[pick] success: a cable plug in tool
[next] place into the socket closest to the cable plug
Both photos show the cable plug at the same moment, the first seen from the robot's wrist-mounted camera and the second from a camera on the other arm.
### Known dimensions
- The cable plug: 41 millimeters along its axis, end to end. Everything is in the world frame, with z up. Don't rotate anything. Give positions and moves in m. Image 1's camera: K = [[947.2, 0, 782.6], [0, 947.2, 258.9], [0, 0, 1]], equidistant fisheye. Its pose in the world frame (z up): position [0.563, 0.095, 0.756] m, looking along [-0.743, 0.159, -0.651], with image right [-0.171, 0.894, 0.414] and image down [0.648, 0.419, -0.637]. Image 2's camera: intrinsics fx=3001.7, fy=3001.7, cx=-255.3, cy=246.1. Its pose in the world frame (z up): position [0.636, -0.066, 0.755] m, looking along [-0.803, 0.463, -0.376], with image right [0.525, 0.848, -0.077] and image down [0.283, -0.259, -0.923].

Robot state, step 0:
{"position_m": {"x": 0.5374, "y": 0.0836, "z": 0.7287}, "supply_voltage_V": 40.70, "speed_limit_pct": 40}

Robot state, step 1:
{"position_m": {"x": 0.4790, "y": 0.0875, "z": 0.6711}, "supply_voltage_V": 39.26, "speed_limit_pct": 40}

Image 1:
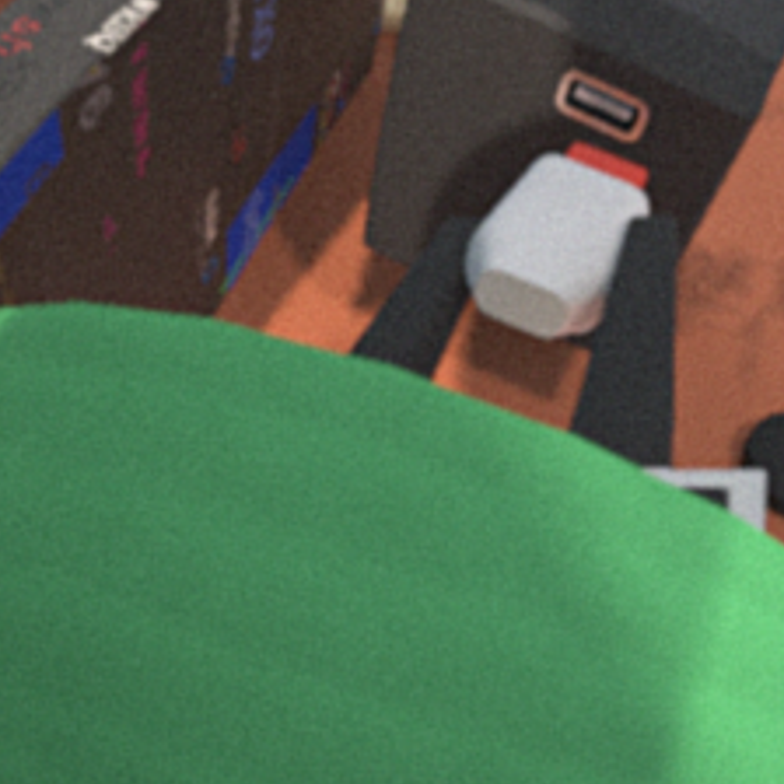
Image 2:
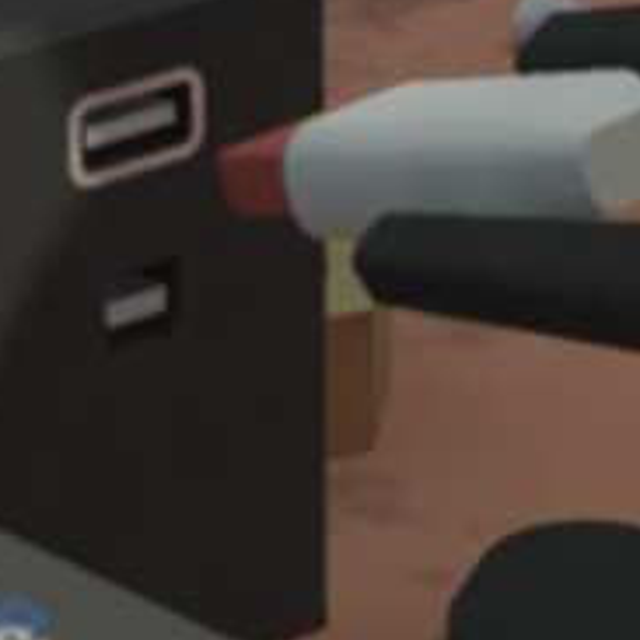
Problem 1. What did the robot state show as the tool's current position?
{"x": 0.4790, "y": 0.0875, "z": 0.6711}
